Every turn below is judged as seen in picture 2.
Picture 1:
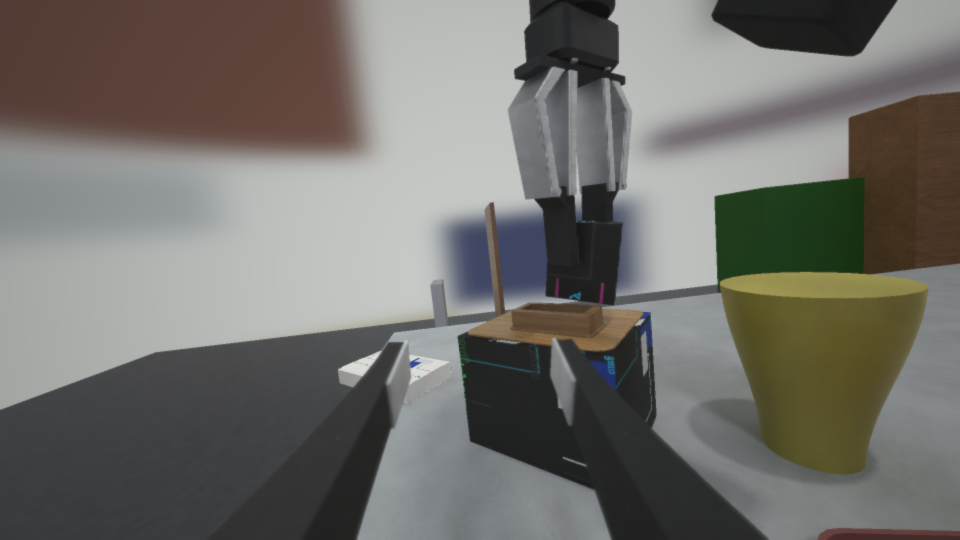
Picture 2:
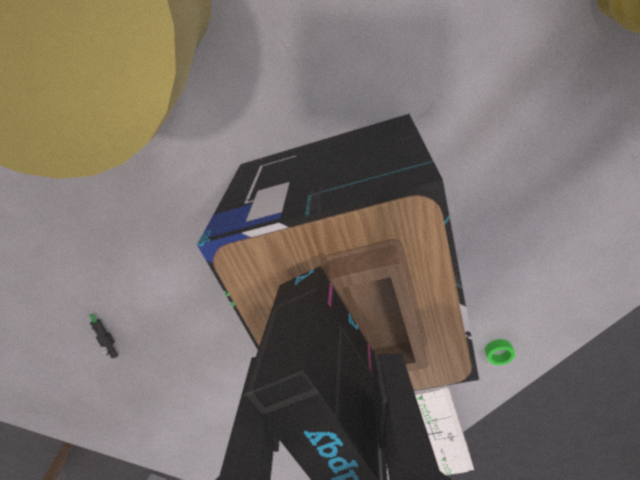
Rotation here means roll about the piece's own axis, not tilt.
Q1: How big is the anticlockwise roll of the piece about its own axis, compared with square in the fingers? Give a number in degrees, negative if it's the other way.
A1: +28
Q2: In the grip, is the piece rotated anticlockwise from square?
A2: yes
